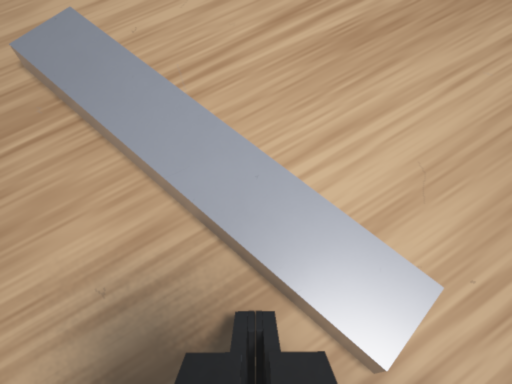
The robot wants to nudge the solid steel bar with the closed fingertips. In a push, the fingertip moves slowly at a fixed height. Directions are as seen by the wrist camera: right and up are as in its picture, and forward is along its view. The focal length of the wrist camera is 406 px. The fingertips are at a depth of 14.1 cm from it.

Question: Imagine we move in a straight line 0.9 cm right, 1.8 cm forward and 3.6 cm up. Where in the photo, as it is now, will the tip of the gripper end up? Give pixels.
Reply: [279, 230]

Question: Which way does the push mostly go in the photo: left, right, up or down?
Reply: up

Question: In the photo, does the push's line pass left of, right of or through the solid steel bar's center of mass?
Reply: Right of it

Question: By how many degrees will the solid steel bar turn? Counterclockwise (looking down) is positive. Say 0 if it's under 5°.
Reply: 13
